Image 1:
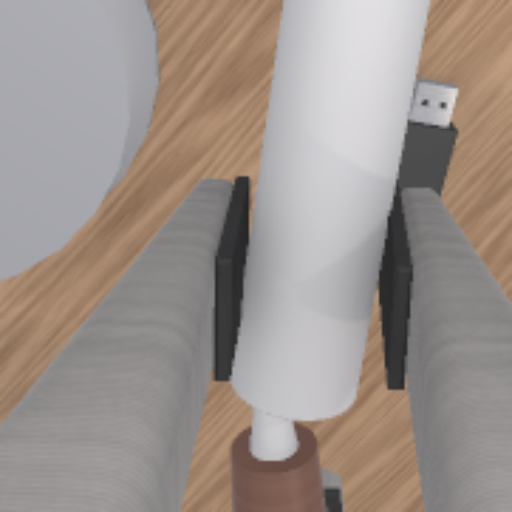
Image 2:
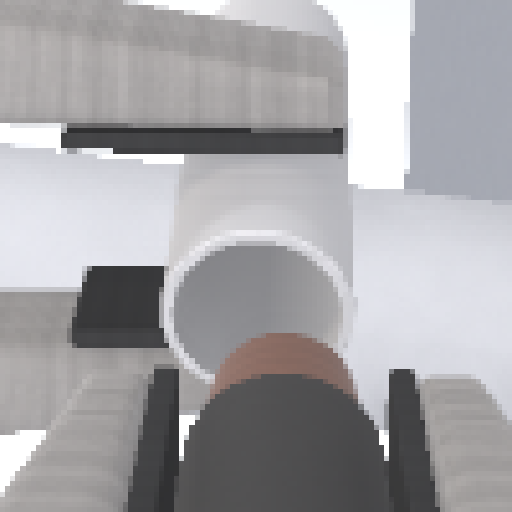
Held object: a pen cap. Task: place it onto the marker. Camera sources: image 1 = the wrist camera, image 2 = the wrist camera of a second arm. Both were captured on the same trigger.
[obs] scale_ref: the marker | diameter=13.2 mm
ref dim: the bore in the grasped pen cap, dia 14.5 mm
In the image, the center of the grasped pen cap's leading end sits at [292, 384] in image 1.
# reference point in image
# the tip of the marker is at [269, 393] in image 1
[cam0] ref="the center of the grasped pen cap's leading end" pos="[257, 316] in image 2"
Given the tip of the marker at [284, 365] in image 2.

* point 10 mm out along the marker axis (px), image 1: [264, 325]
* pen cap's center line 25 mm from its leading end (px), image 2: [265, 181]
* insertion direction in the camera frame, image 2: [-0.02, 0.30, -0.95]
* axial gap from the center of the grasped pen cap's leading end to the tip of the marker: 2.7 mm
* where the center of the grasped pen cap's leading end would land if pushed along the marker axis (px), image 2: [256, 327]
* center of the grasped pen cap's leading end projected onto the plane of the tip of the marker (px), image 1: [294, 402]
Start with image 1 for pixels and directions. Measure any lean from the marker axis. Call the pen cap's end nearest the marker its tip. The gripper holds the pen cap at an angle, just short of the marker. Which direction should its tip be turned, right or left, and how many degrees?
Right, 12 degrees
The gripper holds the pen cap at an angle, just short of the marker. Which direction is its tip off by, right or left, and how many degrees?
Left, 12 degrees
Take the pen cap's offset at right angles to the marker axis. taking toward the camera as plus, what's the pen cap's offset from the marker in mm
+2.6 mm
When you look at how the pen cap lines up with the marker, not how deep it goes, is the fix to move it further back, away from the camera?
Yes
